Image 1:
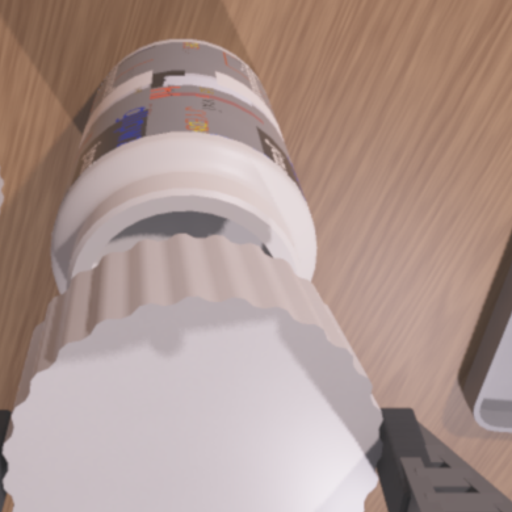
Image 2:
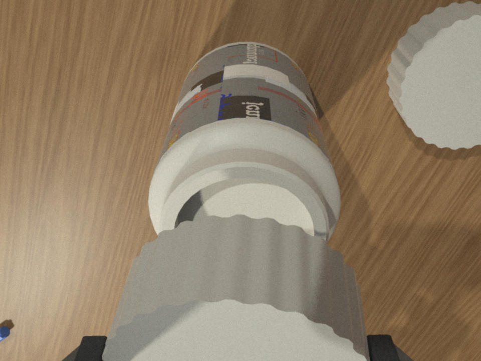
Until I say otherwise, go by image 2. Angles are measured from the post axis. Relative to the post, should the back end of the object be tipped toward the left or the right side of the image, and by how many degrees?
Toward the right side, 3.8 degrees
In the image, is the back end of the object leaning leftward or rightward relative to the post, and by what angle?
Leftward, 3.8°
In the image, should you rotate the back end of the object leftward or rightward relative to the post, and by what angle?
Rightward, 3.8°
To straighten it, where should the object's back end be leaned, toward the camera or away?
It should be leaned toward the camera.
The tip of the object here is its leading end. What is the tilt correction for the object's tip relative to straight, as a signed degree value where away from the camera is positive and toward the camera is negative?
+7.6°
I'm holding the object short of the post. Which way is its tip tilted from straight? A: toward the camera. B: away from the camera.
A
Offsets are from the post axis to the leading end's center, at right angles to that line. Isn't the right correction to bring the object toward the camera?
No
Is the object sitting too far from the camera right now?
No
